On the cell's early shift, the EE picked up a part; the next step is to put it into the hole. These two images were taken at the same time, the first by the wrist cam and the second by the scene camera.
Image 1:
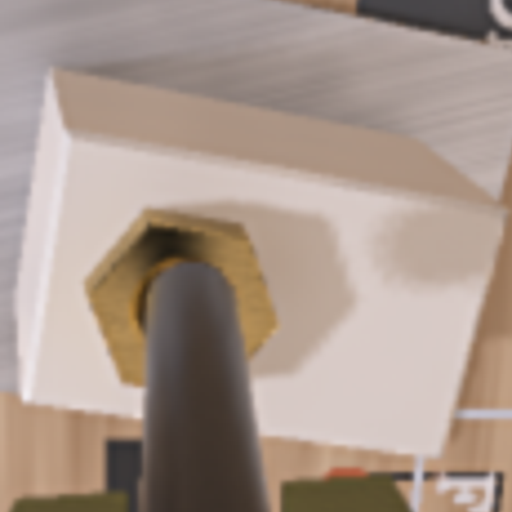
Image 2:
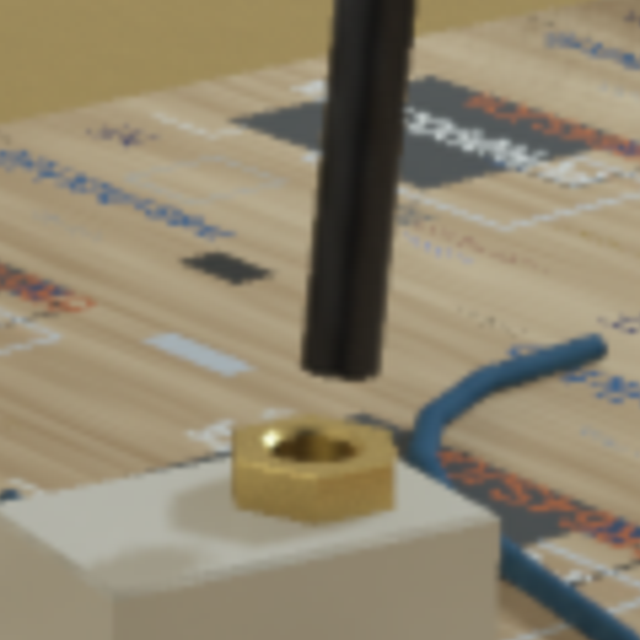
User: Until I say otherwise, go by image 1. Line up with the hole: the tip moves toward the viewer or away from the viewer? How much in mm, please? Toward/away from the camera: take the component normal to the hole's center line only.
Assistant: away, 4.5 mm
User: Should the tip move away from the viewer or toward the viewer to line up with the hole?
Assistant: away
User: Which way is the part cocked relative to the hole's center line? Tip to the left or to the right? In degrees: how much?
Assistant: right, 5.5°
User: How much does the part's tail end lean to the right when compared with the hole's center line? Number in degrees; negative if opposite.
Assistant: -5.5
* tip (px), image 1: (192, 307)
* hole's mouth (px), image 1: (185, 312)
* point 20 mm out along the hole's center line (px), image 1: (203, 359)
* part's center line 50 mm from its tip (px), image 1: (202, 459)
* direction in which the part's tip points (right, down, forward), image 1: [-0.08, -0.42, 0.90]
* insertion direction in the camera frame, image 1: [-0.18, -0.41, 0.89]
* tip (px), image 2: (340, 369)
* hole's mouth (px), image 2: (313, 444)
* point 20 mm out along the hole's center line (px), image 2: (316, 315)
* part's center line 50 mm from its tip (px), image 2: (372, 32)
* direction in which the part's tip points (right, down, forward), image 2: [-0.08, 0.97, 0.22]
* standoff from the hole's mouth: 12.8 mm
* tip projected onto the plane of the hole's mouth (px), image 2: (338, 452)
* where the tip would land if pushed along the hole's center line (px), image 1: (180, 279)
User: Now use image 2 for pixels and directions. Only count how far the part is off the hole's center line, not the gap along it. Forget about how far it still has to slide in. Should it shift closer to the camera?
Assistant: No
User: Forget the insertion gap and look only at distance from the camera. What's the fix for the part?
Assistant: Move it away from the camera.
